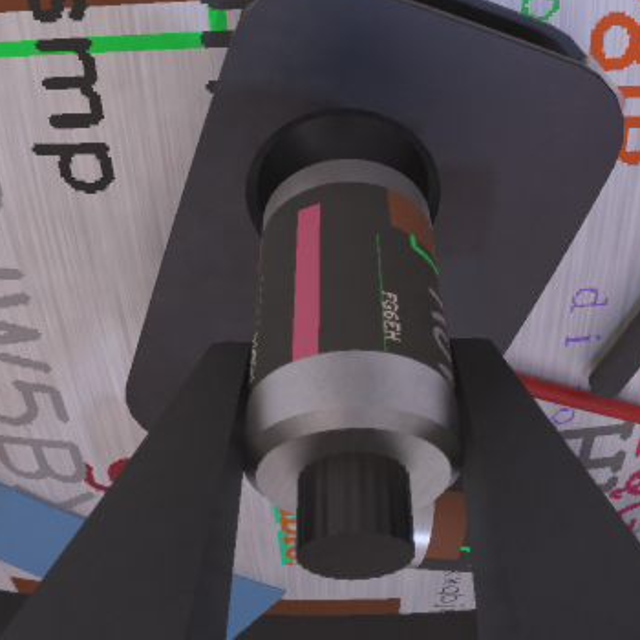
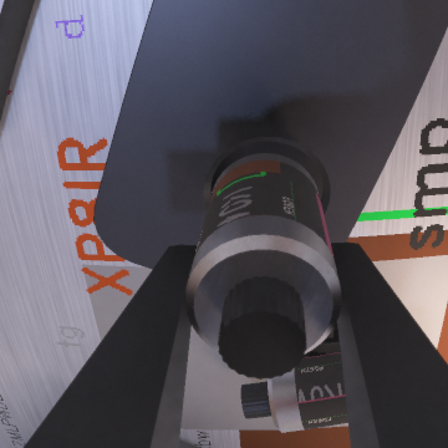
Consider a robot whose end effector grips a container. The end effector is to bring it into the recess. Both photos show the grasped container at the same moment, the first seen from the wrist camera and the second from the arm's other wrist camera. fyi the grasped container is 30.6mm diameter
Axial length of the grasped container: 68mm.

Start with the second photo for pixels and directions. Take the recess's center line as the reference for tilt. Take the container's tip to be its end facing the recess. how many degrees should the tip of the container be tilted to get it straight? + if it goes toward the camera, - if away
+8.5°
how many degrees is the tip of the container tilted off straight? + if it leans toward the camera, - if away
-8.5°
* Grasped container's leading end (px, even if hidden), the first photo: (346, 218)
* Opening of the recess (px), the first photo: (343, 196)
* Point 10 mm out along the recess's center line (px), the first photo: (343, 225)
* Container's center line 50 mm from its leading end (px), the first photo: (352, 446)
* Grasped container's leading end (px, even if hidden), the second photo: (265, 202)
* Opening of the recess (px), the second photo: (267, 194)
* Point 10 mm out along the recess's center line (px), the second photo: (267, 212)
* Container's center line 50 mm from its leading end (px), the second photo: (263, 294)
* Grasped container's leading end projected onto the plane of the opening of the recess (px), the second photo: (265, 191)
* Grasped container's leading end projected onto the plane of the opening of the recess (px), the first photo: (346, 201)
